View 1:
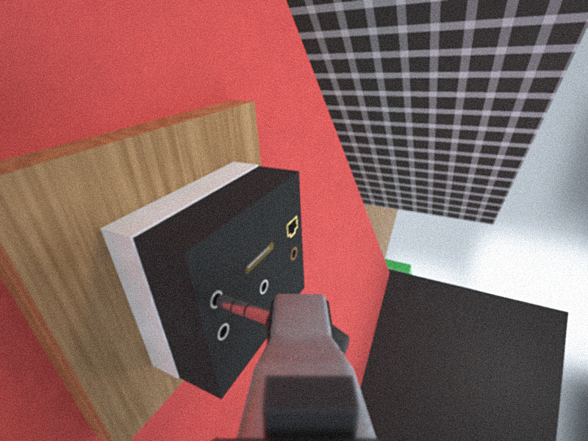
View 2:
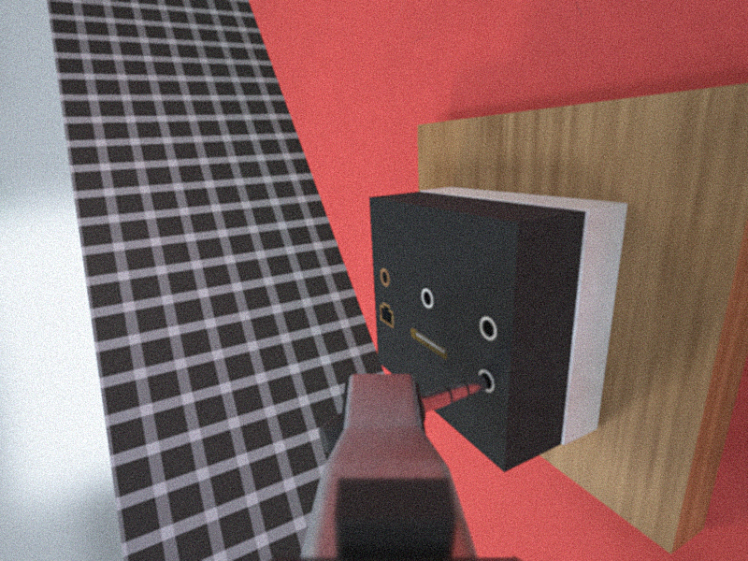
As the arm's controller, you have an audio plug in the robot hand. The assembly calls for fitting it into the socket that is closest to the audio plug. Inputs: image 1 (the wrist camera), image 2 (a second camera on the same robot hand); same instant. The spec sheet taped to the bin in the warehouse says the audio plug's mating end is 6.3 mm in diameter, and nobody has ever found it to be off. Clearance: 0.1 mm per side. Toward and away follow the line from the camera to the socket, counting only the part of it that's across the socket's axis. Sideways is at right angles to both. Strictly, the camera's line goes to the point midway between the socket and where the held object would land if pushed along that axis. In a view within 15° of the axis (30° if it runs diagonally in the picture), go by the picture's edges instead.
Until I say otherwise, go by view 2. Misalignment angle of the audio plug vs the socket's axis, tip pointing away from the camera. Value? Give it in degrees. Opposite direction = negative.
0

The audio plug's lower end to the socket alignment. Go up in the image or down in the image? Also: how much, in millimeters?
0.0 mm
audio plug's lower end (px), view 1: (219, 300)
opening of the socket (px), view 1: (216, 299)
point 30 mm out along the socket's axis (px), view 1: (269, 318)
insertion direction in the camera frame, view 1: [-0.89, -0.18, 0.43]
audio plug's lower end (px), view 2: (483, 381)
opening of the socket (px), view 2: (486, 380)
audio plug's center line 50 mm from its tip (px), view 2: (364, 425)
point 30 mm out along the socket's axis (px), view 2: (419, 405)
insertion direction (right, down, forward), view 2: [0.89, -0.19, 0.42]
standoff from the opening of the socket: 1.5 mm
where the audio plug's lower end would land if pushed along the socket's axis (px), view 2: (486, 380)
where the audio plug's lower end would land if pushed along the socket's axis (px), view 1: (216, 299)

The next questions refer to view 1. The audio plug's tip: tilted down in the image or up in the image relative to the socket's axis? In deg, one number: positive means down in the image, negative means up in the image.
0
